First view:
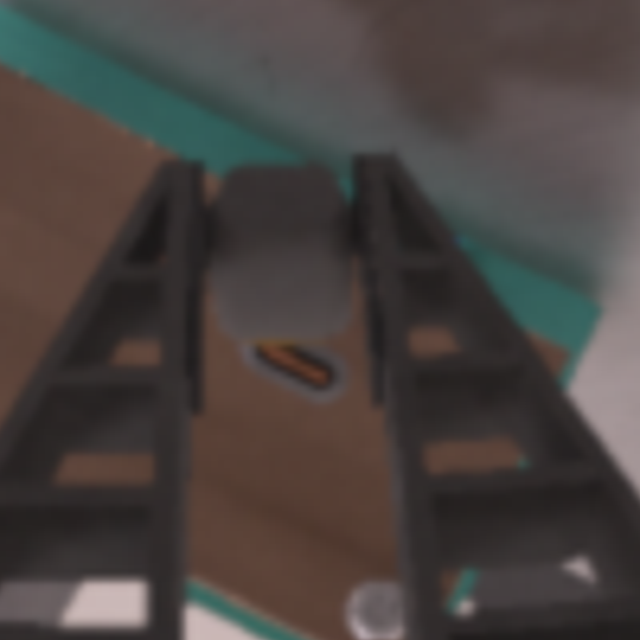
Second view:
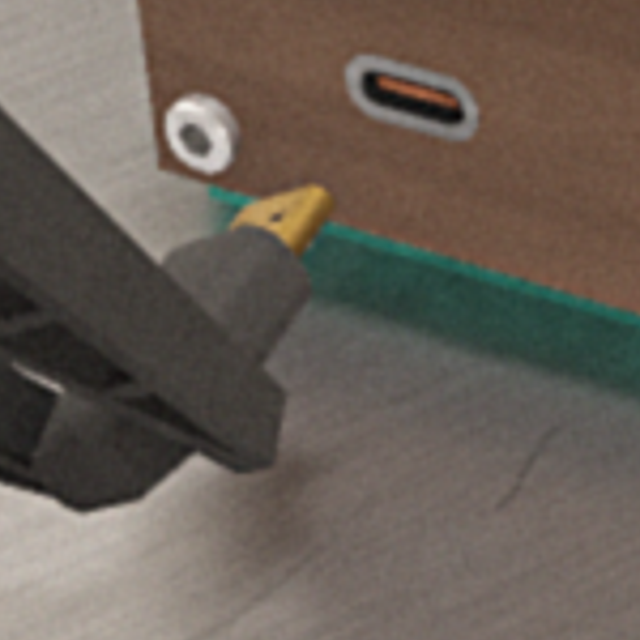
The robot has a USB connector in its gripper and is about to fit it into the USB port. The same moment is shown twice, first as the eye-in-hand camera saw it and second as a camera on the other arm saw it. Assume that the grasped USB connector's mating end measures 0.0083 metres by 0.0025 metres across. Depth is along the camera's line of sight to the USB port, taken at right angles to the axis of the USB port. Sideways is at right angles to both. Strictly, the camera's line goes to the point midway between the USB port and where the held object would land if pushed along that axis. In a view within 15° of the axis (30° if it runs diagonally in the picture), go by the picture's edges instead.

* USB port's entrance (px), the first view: (295, 362)
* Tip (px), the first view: (284, 331)
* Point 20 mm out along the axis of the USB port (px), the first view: (300, 319)
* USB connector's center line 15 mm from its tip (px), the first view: (282, 266)
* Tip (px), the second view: (290, 207)
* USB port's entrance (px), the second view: (412, 97)
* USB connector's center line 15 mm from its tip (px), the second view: (185, 347)
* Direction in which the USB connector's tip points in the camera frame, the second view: [0.37, -0.67, 0.64]
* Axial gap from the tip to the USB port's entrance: 17 mm
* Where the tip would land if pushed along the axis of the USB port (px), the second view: (422, 88)
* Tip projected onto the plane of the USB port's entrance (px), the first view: (281, 367)
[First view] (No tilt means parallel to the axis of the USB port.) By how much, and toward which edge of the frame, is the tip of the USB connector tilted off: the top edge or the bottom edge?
8° toward the bottom edge
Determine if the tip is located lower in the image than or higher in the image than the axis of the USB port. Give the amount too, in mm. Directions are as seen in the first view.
0 mm
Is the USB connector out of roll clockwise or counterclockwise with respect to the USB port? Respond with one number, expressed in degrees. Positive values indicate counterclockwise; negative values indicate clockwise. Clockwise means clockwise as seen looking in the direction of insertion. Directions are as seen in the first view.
30
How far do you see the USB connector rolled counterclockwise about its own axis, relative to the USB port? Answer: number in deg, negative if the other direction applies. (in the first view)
30
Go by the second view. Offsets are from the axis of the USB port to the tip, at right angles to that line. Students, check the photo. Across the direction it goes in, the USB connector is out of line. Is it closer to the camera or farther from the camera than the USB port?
Closer
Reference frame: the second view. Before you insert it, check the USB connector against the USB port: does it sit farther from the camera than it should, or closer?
Closer
